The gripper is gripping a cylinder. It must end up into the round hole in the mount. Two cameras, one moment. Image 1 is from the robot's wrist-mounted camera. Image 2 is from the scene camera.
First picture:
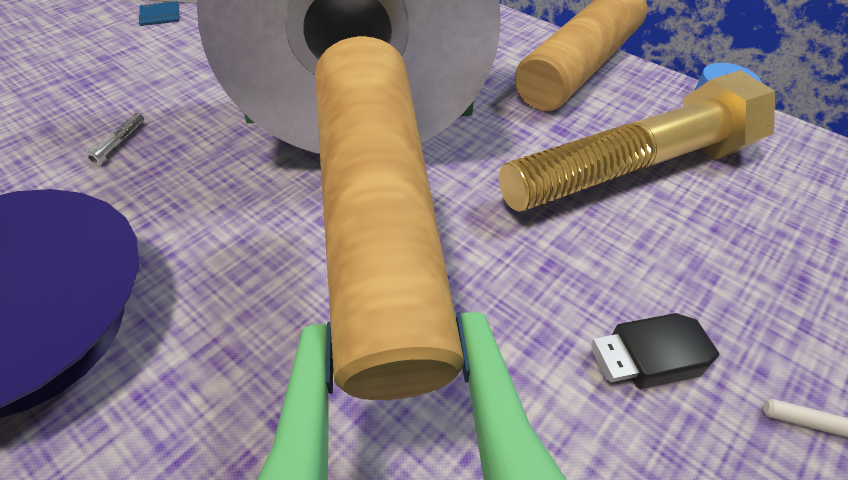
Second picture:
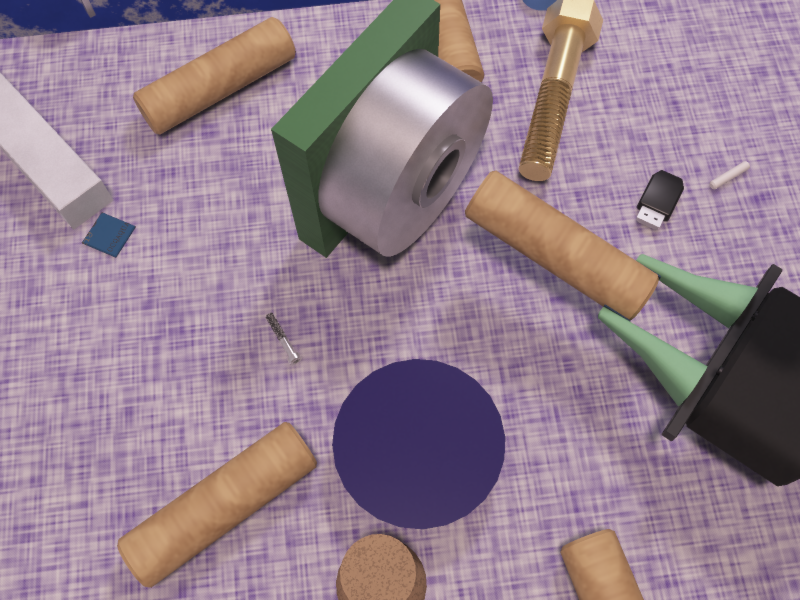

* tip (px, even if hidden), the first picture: (360, 71)
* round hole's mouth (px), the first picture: (347, 32)
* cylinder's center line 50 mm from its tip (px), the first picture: (376, 196)
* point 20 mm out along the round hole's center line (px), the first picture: (348, 63)
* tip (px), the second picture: (478, 191)
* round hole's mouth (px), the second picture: (443, 174)
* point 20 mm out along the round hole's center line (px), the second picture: (475, 194)
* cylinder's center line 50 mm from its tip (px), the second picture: (559, 245)
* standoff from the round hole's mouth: 19.6 mm
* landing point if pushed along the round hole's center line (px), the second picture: (447, 172)
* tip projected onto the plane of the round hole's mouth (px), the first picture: (359, 40)
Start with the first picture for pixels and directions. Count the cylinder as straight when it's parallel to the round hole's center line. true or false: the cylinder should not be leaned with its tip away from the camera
false
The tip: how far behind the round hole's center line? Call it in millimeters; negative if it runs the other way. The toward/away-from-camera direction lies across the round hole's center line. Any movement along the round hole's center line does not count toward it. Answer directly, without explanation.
3.1
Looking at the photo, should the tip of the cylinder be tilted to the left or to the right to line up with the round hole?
To the right.
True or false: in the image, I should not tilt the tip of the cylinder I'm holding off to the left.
True
